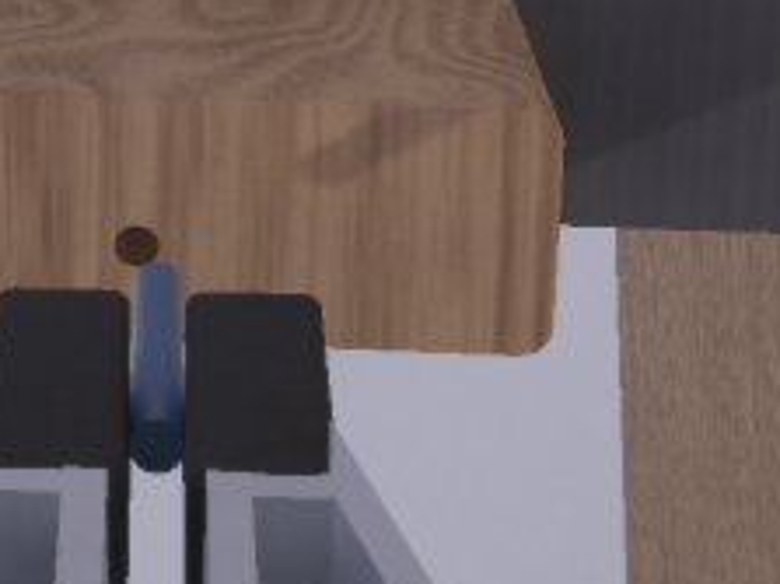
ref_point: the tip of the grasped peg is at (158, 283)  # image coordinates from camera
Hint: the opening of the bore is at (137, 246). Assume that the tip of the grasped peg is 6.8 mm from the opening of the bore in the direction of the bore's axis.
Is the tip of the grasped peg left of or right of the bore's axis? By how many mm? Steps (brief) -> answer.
Tip at (158, 283), bore at (137, 246)
Gap along the axis ≈ 6.8 mm
Pushed straight in, it lands at (160, 242)
Its miss has a component of 23.6 px right
Scale that way ≈ 10.65 px/mm
Offset = 23.6 / 10.65 = 2.2 mm
Answer: Right, 2.2 mm

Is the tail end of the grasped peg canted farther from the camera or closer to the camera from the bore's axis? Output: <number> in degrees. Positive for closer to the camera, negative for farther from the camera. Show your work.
If it were straight, the grasped peg would be seen about 32° from end-on
It's seen about 21° from end-on
Its tail end leans 32 - 21 = 11° closer to the camera, so its tip points farther from the camera
Answer: 11
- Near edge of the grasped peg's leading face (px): (159, 261)
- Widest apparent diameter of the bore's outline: 46 px
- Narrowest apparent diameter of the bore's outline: 41 px
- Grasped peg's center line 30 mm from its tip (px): (157, 437)
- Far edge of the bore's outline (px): (135, 267)
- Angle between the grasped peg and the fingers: 23 degrees
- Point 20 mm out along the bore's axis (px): (124, 376)
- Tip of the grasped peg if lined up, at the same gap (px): (133, 287)
